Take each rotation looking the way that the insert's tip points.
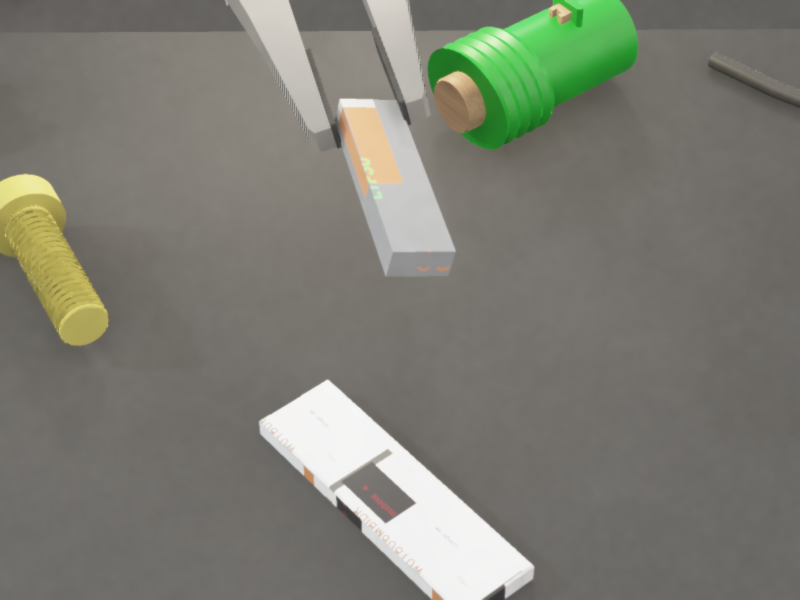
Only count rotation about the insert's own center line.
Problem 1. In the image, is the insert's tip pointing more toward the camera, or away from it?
Toward

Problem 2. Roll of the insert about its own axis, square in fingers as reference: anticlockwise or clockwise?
Anticlockwise

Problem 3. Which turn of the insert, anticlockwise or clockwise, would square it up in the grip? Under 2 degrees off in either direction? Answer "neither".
Clockwise
